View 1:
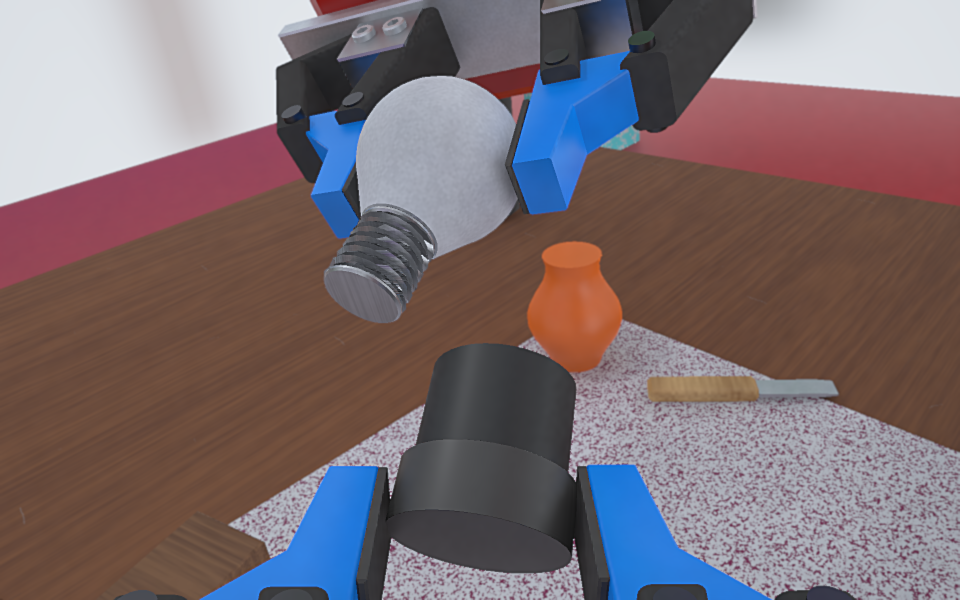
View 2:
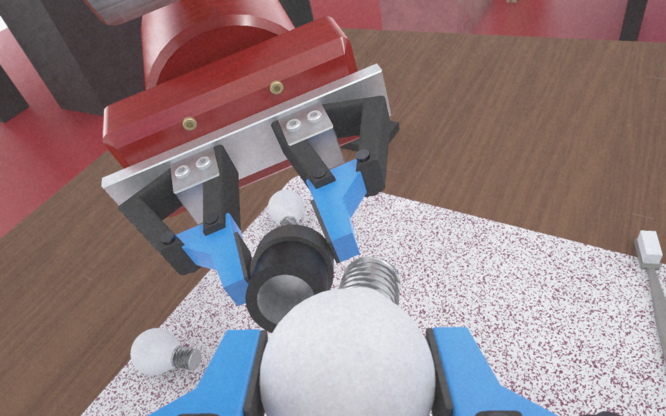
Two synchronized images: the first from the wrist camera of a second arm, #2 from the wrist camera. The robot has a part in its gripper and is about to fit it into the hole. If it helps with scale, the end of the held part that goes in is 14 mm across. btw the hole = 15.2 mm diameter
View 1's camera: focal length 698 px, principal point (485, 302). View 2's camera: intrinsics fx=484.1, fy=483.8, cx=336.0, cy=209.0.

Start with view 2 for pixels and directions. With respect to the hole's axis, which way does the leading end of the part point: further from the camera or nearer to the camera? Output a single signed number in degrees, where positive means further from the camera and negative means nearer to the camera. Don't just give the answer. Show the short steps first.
If it were straight, the part would be seen about 28° from end-on
It's seen about 33° from end-on
Its back end leans 33 - 28 = 5° further from the camera, so its leading end points nearer to the camera
Answer: -5
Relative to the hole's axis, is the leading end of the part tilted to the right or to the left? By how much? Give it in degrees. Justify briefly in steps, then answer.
Leading end at (372, 280)
30 mm back along its center line: (349, 369)
If it were straight, that would be at (382, 361)
The difference has a component of 31.8 px to the left
At about 5.63 px/mm, that's 31.8 / 5.63 = 5.6 mm
Its back end leans asin(5.6 / 30) = 11° that way, so its leading end points to the right
Answer: right, 11 degrees
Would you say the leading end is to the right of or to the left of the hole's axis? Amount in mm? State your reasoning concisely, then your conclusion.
Leading end at (372, 280), hole at (286, 300)
Gap along the axis ≈ 9.8 mm
Pushed straight in, it lands at (369, 262)
Its miss has a component of 81.1 px to the right
Scale that way ≈ 3.88 px/mm
Offset = 81.1 / 3.88 = 20.9 mm
Answer: right, 20.9 mm
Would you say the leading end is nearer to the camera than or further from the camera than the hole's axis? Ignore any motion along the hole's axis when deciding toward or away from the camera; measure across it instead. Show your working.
View 2: leading end at (372, 280), hole at (286, 300)
View 1: leading end at (361, 297), hole at (504, 382)
Let g be the gap along the axis, d the offset away from view 2's camera, and s the offset to the right in view 2
s ≈ 20.9 mm
In view 2 it looks -8.4 mm out along the axis: 0.51 g + 0.85 d - 0.13 s = -8.4
In view 1 it looks 9.2 mm out along the axis: 0.88 g - 0.42 d - 0.22 s = 9.2
Solving: g = 9.7 mm, d = -12.5 mm
Answer: nearer
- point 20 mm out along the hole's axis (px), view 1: (522, 276)
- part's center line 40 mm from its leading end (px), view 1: (458, 135)
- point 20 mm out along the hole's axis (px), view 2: (276, 346)
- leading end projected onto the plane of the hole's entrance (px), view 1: (343, 350)
